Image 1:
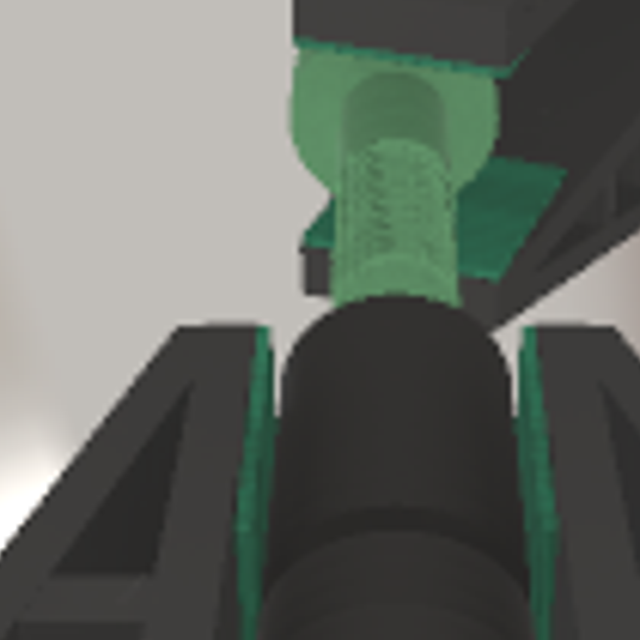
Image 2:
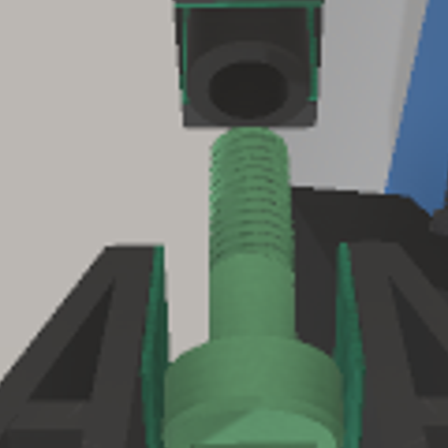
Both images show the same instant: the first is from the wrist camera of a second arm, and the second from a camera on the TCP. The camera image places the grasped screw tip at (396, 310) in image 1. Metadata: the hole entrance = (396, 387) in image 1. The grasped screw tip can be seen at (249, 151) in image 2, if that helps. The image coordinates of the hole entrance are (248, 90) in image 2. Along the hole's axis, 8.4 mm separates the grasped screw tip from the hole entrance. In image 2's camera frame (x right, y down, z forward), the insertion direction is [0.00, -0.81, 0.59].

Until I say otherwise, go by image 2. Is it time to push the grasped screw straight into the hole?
Yes. It's lined up and straight, so push it straight in.
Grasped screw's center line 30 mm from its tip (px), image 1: (393, 98)
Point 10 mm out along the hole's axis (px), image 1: (396, 297)
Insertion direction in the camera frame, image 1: [0.00, 0.56, -0.83]
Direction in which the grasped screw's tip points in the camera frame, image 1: [0.01, 0.56, -0.83]
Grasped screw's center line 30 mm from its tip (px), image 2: (253, 419)
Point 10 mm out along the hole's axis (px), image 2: (249, 163)
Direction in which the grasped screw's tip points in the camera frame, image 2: [-0.01, -0.81, 0.59]
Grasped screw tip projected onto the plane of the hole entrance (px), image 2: (248, 90)
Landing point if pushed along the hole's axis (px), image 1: (396, 387)
